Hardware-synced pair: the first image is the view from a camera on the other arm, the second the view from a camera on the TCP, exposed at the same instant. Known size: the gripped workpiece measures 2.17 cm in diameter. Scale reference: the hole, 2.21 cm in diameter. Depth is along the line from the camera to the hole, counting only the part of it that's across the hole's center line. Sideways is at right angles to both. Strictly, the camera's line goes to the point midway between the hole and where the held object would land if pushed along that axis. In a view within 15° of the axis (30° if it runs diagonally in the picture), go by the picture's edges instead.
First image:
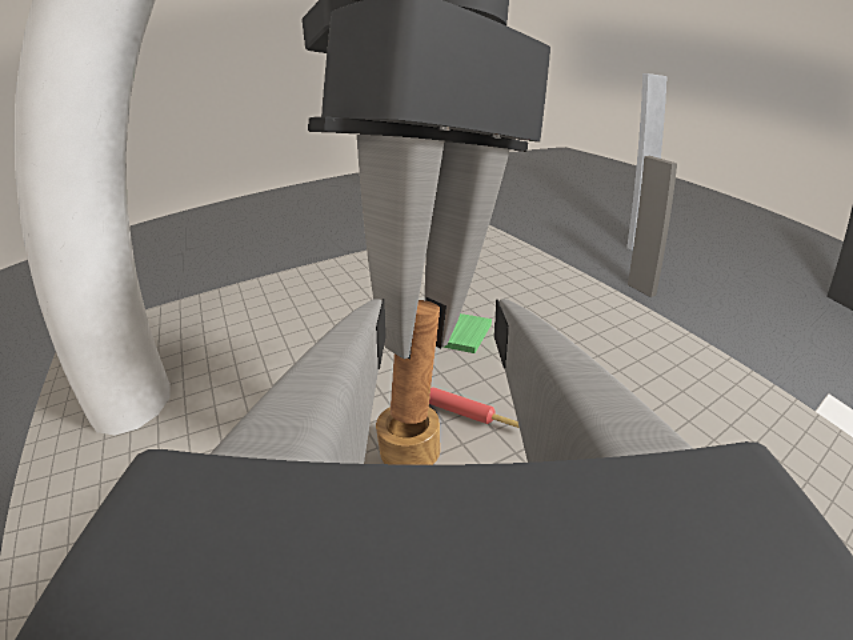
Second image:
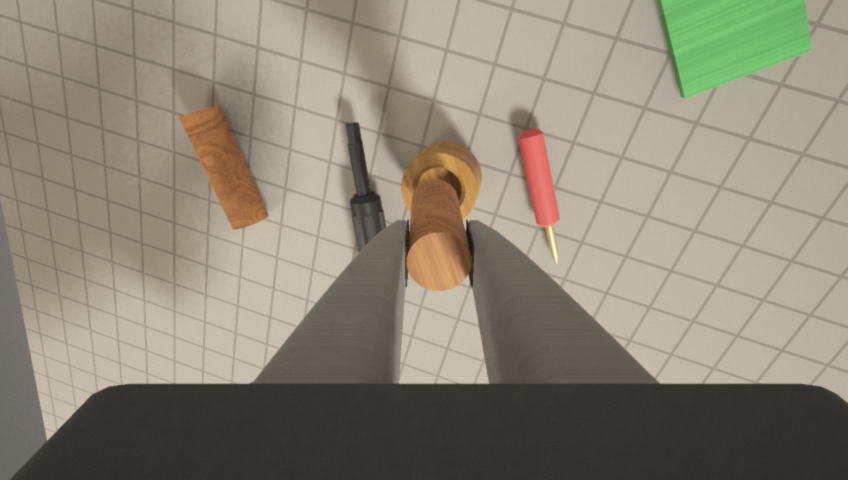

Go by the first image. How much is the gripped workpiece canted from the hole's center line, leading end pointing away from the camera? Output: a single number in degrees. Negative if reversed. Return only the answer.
-8

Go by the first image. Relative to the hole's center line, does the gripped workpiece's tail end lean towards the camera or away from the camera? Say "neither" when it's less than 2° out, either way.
away

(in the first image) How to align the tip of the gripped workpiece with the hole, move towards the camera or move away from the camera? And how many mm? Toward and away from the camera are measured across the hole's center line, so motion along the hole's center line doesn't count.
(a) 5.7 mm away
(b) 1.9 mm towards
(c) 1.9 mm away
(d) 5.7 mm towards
c
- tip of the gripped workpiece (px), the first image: [408, 412]
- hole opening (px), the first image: [407, 422]
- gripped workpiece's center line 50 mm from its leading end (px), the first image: [416, 333]
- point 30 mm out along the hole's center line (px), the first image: [403, 383]
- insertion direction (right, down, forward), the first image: [0.04, 0.86, 0.51]
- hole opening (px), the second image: [438, 190]
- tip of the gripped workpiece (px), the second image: [434, 201]
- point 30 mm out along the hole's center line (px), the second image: [426, 212]
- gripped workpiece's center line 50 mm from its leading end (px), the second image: [437, 244]
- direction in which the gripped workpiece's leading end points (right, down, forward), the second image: [0.00, -0.39, 0.92]
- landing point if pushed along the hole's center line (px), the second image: [438, 195]
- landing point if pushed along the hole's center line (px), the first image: [409, 424]

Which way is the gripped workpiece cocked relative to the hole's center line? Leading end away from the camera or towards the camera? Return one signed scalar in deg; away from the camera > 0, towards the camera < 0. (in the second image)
+7

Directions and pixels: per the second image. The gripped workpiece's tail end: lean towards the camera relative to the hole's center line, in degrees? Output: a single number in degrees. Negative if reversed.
+7
